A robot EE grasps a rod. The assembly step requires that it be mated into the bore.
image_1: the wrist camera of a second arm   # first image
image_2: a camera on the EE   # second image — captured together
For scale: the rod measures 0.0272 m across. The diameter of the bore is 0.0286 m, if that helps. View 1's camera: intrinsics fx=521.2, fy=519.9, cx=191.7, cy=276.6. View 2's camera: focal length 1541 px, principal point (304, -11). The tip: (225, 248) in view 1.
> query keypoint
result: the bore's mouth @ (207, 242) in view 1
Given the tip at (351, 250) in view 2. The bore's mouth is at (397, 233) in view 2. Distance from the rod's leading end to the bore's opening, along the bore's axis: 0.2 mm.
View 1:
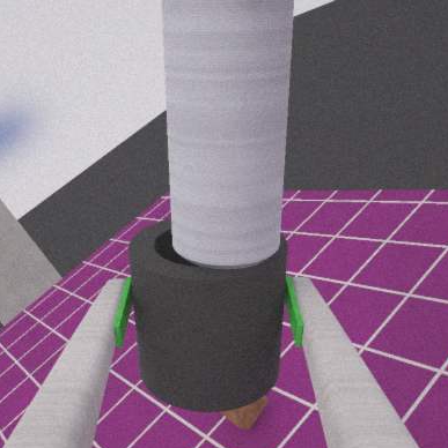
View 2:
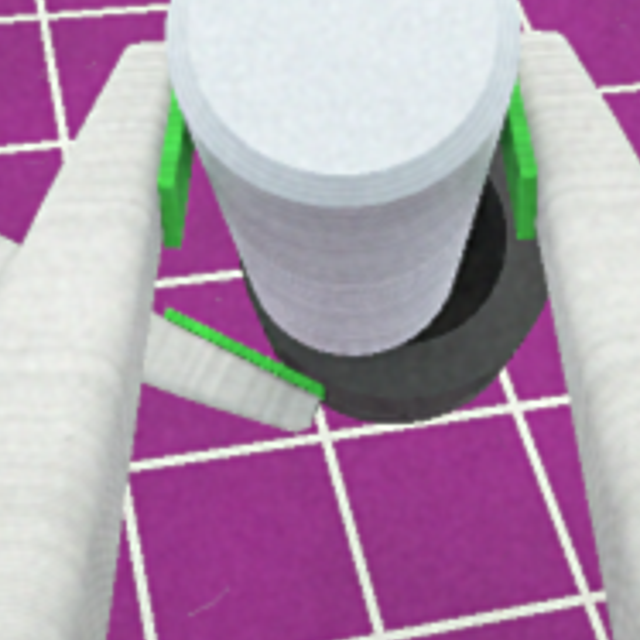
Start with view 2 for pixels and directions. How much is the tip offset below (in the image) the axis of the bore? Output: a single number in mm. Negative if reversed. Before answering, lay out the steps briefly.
Tip at (351, 250), bore at (397, 233)
Gap along the axis ≈ 0.2 mm
Pushed straight in, it lands at (351, 250)
Its miss has a component of 17.1 px toward the bottom of the picture
Scale that way ≈ 7.64 px/mm
Offset = 17.1 / 7.64 = 2.2 mm
Final answer: 2.2
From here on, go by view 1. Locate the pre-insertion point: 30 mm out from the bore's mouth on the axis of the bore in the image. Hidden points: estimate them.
(206, 127)
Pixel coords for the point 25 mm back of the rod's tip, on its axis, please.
(226, 152)
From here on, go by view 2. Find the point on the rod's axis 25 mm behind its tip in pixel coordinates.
(350, 209)
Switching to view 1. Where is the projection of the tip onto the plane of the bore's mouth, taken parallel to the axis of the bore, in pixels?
(225, 249)
